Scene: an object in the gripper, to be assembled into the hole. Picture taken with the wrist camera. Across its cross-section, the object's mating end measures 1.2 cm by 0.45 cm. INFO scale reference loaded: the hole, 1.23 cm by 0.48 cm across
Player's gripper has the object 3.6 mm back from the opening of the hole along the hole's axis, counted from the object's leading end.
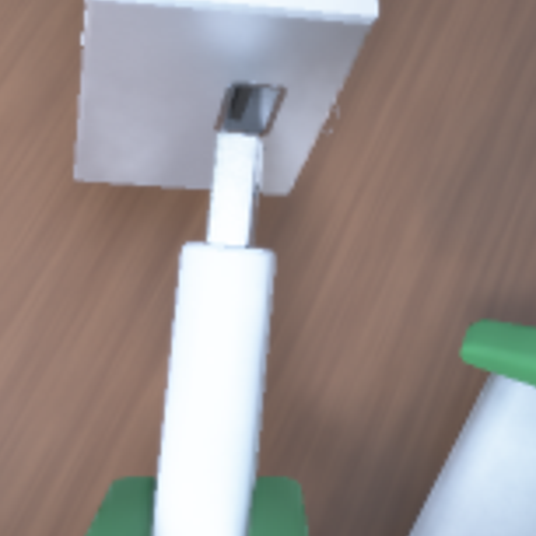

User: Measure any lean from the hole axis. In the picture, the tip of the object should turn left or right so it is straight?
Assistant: left

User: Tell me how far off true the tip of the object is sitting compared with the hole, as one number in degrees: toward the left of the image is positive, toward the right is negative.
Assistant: -4°

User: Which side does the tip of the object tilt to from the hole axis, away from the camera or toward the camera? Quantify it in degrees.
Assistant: toward, 17 deg

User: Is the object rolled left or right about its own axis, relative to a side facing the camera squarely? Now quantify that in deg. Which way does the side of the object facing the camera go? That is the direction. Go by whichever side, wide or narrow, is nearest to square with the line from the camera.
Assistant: left, 4 deg
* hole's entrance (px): [249, 110]
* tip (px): [241, 139]
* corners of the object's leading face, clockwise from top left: [216, 131], [258, 134], [264, 146], [225, 143]
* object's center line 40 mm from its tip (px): [205, 516]
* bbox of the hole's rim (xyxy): [221, 85, 279, 133]
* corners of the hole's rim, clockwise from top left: [236, 85], [279, 88], [261, 133], [221, 130]
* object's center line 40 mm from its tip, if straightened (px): [231, 521]
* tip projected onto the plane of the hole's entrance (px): [242, 109]
